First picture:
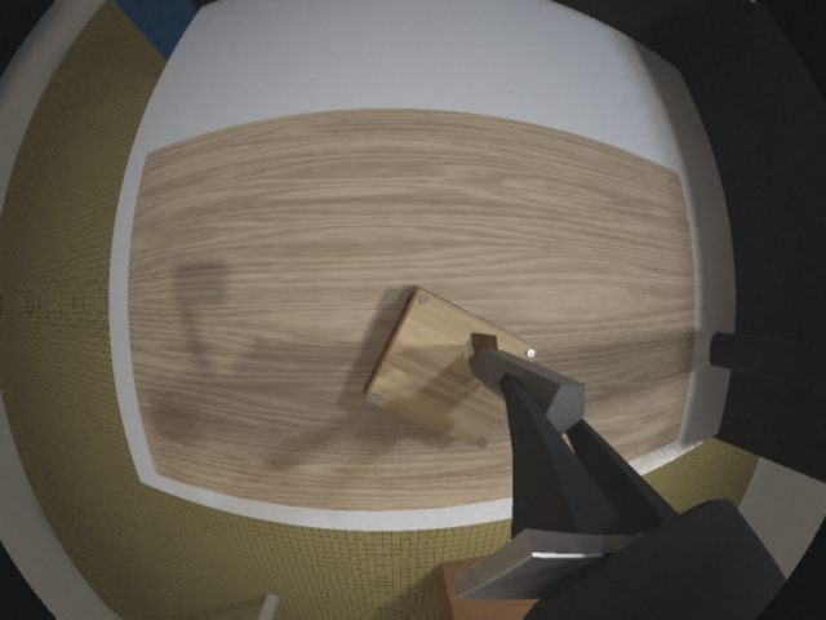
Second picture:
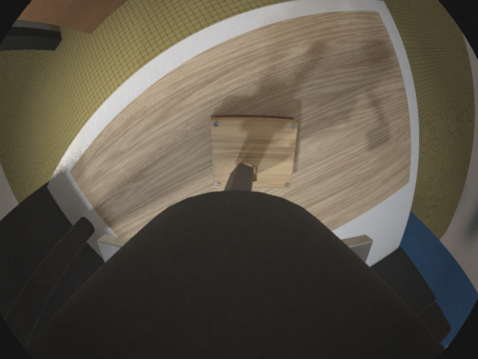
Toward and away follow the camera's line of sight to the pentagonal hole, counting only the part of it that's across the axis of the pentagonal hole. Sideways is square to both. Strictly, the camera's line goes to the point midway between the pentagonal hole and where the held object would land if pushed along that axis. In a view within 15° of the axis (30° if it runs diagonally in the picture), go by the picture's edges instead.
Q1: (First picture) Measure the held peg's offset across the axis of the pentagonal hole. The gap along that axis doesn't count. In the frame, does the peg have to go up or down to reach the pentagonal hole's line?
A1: It has to go up in the frame.
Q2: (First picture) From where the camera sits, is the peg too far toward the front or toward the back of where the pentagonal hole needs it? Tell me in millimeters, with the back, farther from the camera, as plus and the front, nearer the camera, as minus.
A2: +5 mm
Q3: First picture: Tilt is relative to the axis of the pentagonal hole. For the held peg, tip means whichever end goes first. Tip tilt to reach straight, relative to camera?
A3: 8° away from the camera.
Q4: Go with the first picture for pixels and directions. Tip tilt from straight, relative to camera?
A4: 8° toward the camera.
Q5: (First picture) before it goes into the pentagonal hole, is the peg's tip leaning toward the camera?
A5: yes
